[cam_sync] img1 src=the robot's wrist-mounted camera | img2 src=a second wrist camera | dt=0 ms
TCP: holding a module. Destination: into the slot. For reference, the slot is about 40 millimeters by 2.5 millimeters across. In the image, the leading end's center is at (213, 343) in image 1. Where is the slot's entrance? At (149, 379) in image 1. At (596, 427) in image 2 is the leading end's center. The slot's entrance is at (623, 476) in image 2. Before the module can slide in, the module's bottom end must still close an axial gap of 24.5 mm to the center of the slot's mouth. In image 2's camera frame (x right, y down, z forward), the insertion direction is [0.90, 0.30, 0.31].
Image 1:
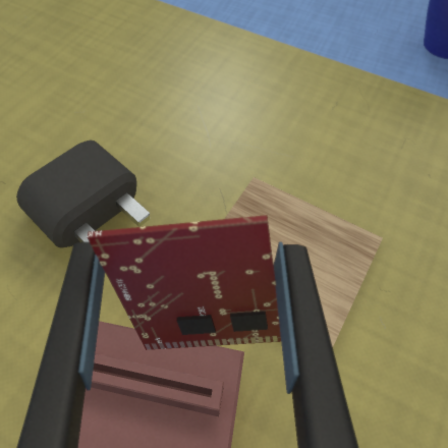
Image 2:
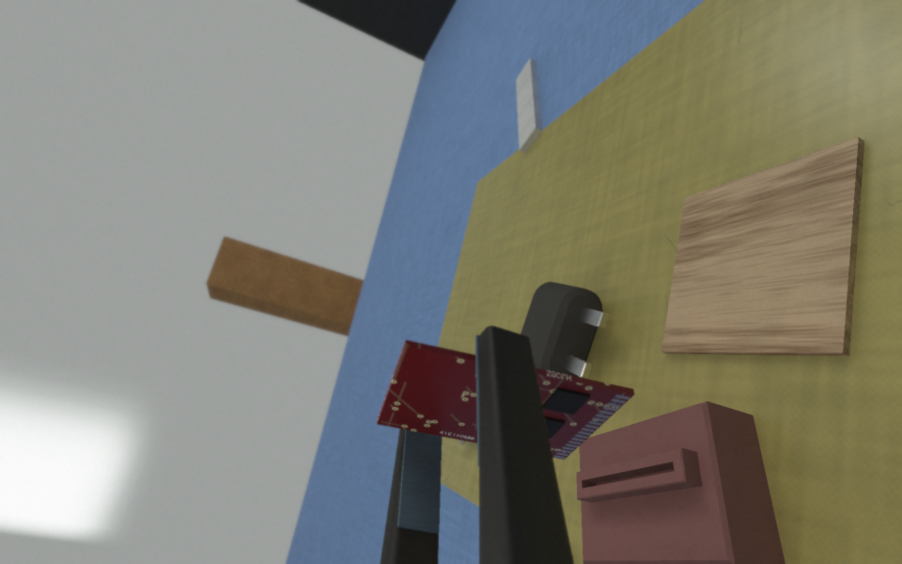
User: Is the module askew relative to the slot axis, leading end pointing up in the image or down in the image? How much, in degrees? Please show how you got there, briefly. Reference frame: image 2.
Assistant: Leading end at (596, 427)
50 mm back along its center line: (413, 391)
If it were straight, that would be at (423, 383)
The difference has a component of 9.0 px down in the image
At about 4.2 px/mm, that's 9.0 / 4.2 = 2.1 mm
Its back end leans asin(2.1 / 50) = 2° that way, so its leading end points up in the image
So: Up, 2°
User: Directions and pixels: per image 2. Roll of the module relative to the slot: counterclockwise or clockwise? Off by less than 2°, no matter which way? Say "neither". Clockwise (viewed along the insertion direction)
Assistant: Counterclockwise
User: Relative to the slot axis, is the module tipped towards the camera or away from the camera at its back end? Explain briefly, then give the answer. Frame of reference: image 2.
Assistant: If it were straight, the module would be seen about 52° from end-on
It's seen about 63° from end-on
Its back end leans 63 - 52 = 11° away from the camera, so its leading end points towards the camera
So: Away
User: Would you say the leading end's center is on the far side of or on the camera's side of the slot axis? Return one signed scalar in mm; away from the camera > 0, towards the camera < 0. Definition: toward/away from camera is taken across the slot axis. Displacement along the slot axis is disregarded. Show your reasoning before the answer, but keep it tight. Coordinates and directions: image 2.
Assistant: Image 2: leading end at (596, 427), slot at (623, 476)
Image 1: leading end at (213, 343), slot at (149, 379)
Let g be the gap along the axis, d the offset away from image 2's camera, and s the offset downward in image 2
s ≈ -11.2 mm
In image 2 it looks 7.9 mm out along the axis: 0.76 g + 0.65 d + 0.03 s = 7.9
In image 1 it looks 19.2 mm across the axis (right is positive): -0.75 d - 0.66 s = 19.2
Solving: g = 24.3 mm, d = -15.7 mm
So: -15.7
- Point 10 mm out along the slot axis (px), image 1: (147, 367)
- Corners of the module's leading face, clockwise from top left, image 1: (146, 344), (281, 336), (282, 342), (146, 350)
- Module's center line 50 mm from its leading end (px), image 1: (180, 242)
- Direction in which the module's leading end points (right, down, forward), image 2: [0.96, 0.23, 0.15]
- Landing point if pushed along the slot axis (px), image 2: (666, 446)
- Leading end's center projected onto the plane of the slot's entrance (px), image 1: (210, 374)
